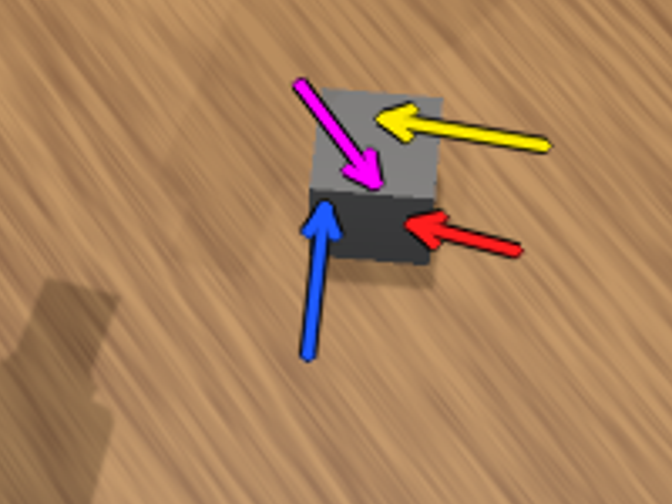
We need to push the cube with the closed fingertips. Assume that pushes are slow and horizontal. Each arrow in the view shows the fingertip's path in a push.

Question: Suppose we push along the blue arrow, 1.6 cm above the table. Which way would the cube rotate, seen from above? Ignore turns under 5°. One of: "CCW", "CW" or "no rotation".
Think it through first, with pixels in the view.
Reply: The push goes from (307, 355) to (324, 207).
In the view, it goes mostly up.
The center of mass is at (375, 177).
The push's line passes left of the center of mass.
Pushing up, left of the center of mass, turns it clockwise.
Answer: CW
